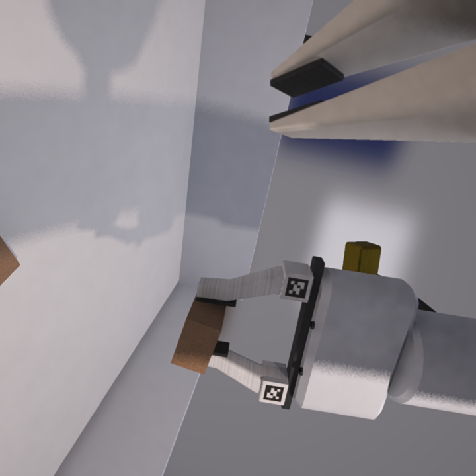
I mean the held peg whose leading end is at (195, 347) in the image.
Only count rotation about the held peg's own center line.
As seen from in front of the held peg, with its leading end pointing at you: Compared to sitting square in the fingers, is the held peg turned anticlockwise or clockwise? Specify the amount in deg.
Clockwise, 11°
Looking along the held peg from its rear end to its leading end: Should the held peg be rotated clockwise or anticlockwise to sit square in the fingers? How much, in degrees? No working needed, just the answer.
Clockwise, 11°
